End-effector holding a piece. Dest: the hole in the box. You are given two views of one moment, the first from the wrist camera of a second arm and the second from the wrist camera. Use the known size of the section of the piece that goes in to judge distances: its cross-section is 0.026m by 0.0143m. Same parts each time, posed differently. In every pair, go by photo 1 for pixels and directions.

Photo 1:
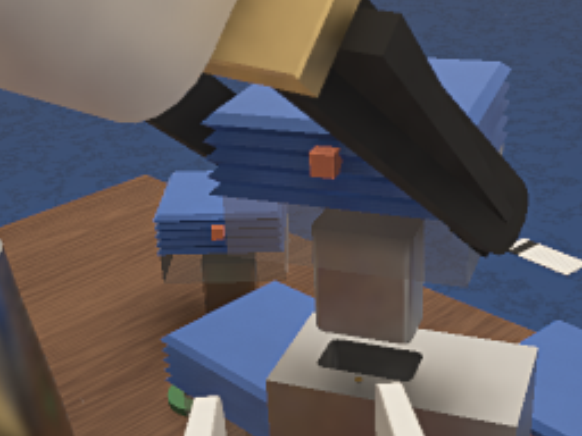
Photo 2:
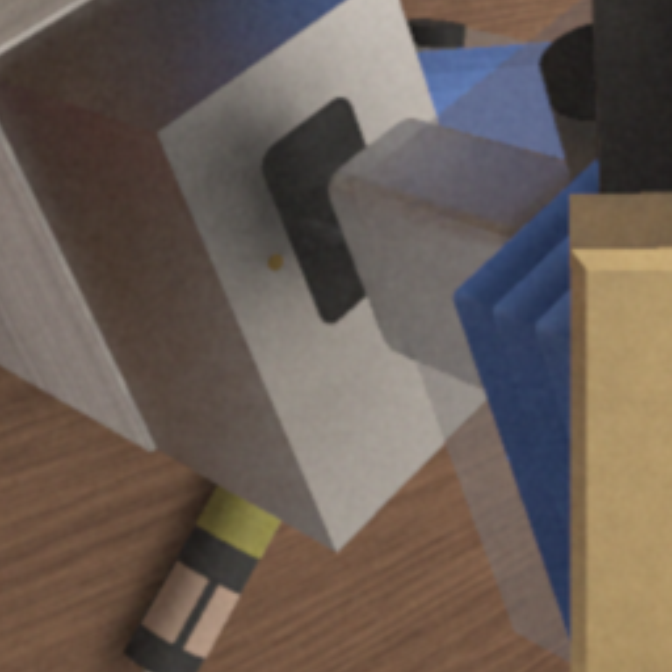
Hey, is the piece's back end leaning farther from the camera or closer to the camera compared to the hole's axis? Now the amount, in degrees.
Farther, 0.1 degrees
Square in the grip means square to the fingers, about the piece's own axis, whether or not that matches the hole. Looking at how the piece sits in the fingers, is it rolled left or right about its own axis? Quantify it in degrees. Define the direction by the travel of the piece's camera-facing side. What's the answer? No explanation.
Right, 20.1 degrees
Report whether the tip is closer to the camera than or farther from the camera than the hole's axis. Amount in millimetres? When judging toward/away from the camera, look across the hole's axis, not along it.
Closer, 0.1 mm
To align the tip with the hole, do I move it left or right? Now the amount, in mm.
0.0 mm
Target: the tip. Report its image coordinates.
(369, 324)
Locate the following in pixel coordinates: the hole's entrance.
(370, 359)
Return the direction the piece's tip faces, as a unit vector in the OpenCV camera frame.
[0.05, 0.90, 0.44]

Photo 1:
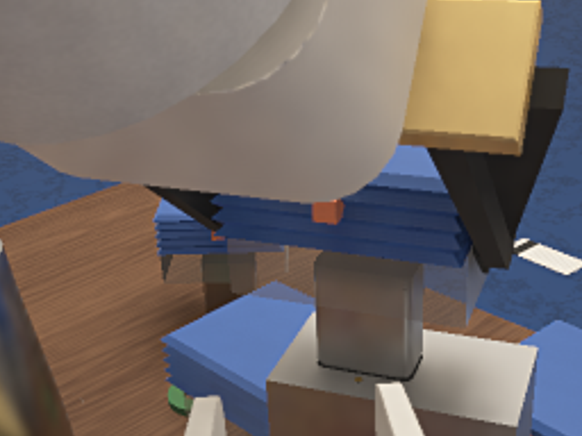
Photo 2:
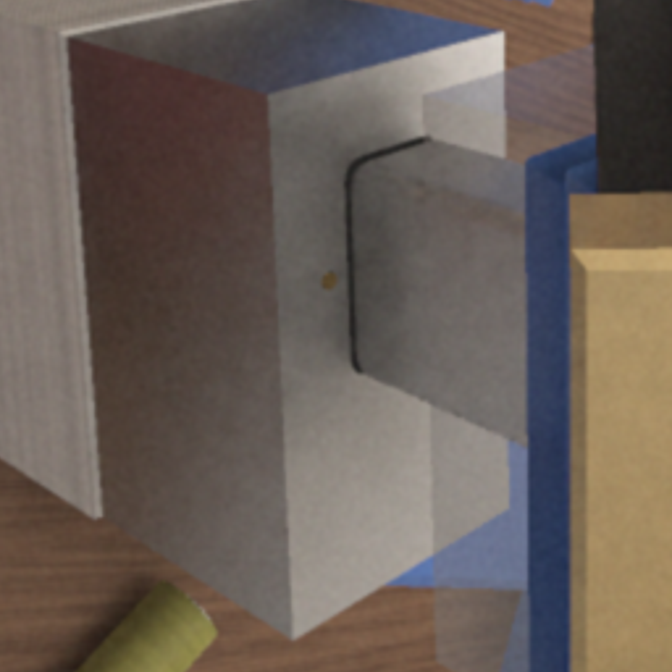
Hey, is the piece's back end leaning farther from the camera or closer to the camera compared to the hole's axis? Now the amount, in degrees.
0.0 degrees
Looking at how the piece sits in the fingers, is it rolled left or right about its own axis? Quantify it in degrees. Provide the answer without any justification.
0.0 degrees
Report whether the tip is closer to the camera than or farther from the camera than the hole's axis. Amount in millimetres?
0.0 mm
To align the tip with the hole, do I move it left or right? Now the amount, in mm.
0.0 mm
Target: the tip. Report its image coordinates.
(370, 357)
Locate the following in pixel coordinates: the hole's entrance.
(370, 359)
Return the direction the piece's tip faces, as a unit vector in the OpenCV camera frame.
[0.04, 0.90, 0.44]

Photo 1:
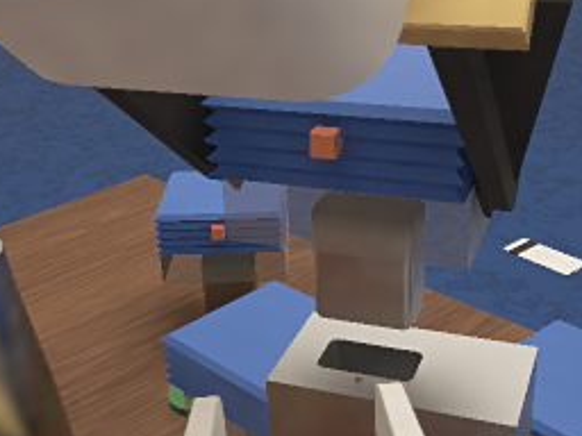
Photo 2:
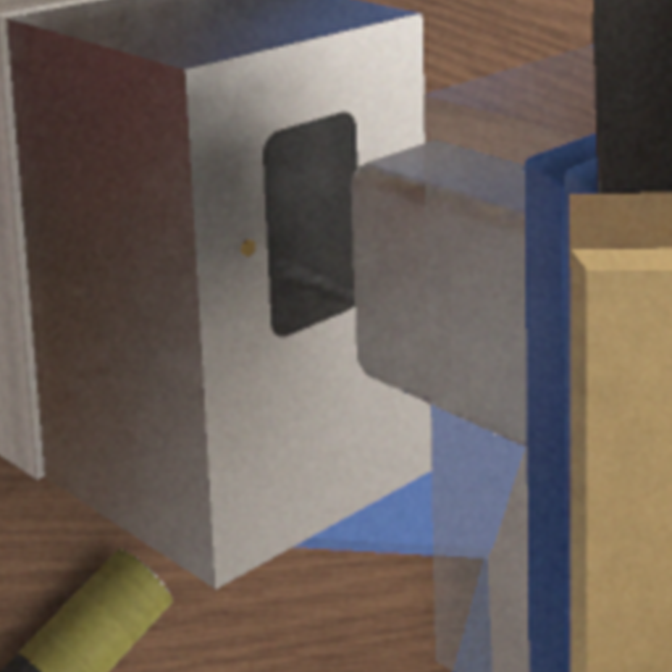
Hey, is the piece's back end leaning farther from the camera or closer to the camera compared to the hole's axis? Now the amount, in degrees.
Farther, 0.2 degrees
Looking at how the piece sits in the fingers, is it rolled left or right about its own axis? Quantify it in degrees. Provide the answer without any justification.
0.0 degrees
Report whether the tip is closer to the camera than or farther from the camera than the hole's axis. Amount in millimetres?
Closer, 0.1 mm
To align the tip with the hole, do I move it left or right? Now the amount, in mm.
0.0 mm
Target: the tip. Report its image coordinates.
(369, 310)
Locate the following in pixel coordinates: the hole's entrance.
(370, 359)
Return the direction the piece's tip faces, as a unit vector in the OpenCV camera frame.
[0.04, 0.90, 0.44]

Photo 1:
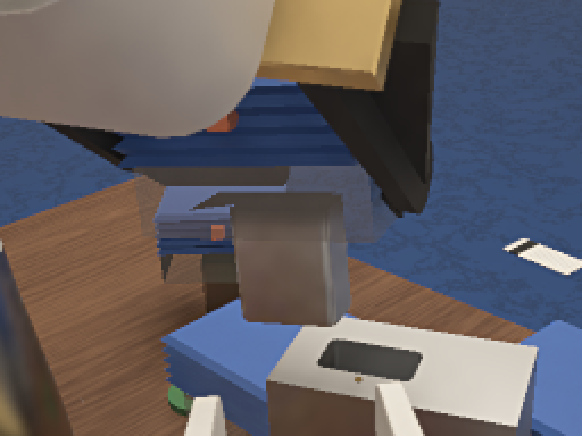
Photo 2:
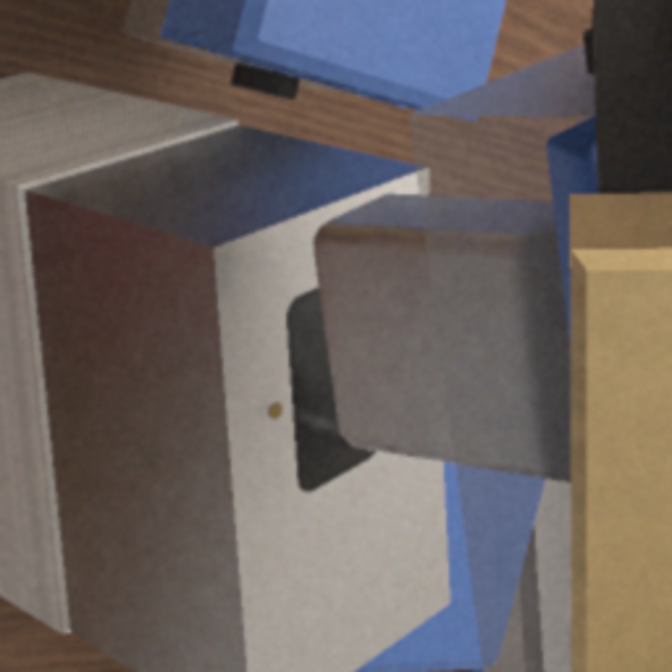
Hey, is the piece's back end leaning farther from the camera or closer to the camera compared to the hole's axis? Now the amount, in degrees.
Farther, 8.9 degrees
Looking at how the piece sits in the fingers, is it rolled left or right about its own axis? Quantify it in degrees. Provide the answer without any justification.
Left, 0.7 degrees
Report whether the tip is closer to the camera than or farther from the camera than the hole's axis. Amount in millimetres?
Closer, 4.0 mm
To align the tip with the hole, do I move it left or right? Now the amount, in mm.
Right, 18.7 mm
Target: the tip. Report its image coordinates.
(297, 314)
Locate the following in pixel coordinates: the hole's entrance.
(370, 359)
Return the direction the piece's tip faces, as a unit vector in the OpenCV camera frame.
[0.10, 0.95, 0.29]

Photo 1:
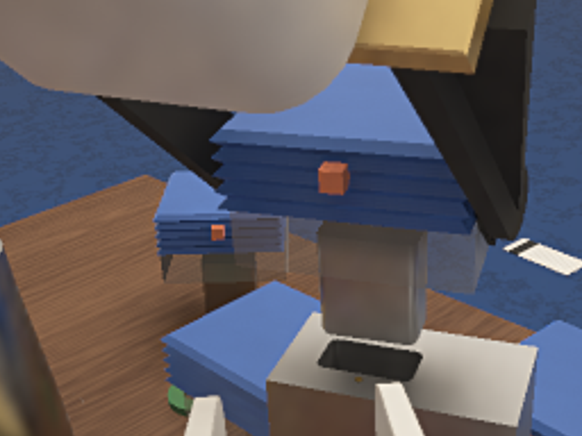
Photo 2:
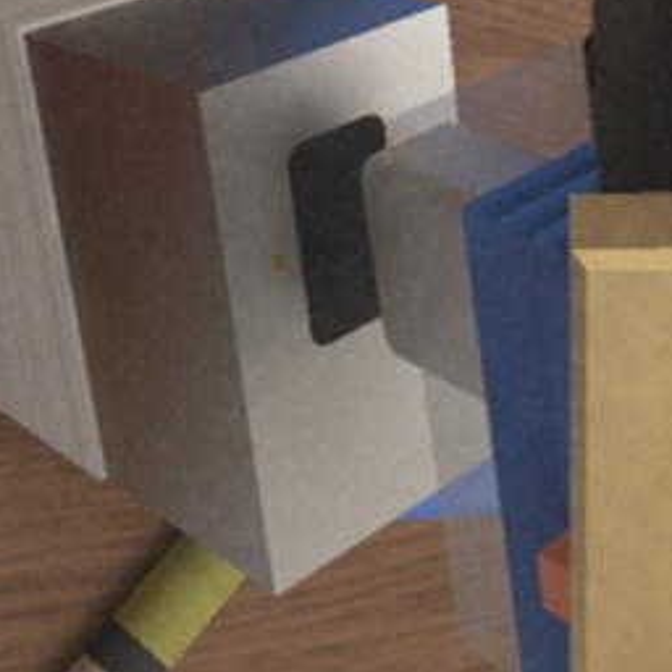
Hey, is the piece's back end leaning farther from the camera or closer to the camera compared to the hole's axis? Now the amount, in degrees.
Closer, 2.5 degrees
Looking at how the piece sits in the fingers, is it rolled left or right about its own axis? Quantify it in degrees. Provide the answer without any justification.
Right, 8.0 degrees
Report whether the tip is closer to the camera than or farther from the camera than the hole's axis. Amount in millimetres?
Farther, 3.7 mm
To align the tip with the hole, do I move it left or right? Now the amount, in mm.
Left, 1.3 mm
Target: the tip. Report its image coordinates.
(374, 325)
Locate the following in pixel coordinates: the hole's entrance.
(370, 359)
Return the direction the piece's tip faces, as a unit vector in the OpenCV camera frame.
[0.06, 0.88, 0.48]

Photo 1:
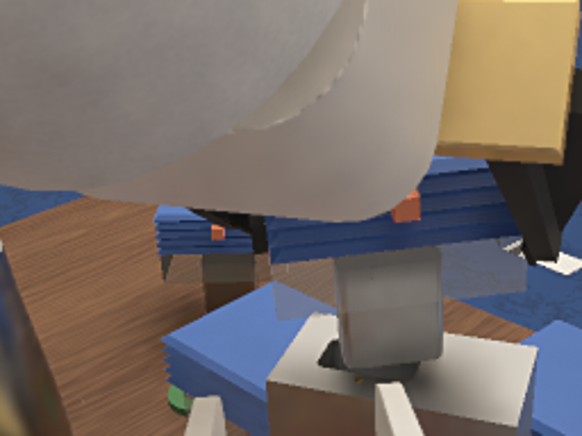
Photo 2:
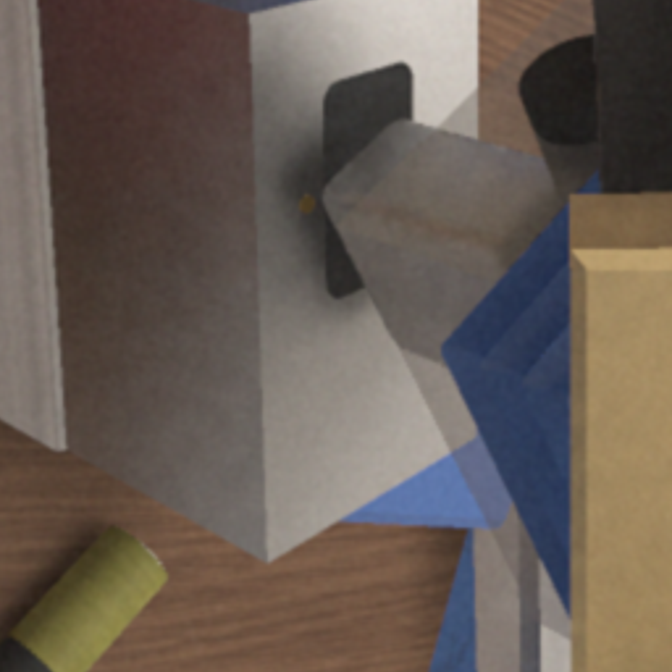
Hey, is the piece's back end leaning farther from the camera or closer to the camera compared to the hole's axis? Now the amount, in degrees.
Closer, 2.4 degrees
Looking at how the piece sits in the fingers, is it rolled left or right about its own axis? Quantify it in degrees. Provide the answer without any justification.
Right, 25.9 degrees
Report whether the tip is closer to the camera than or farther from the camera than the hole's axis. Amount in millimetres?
Closer, 1.5 mm
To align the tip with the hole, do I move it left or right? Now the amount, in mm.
Left, 5.4 mm
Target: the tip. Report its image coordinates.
(390, 349)
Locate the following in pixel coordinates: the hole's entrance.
(370, 359)
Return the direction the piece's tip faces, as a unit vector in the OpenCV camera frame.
[0.09, 0.88, 0.47]
